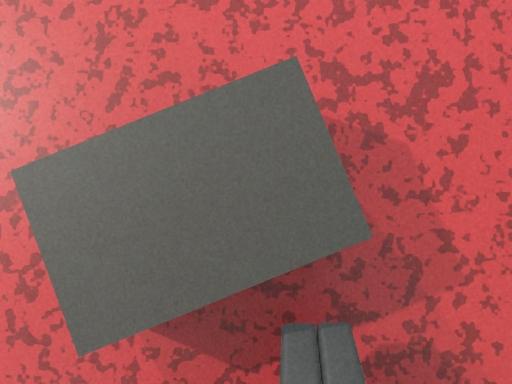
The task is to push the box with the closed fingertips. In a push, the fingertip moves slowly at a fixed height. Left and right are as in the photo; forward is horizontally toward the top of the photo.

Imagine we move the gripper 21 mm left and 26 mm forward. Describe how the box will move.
It slides along with almost no turn.
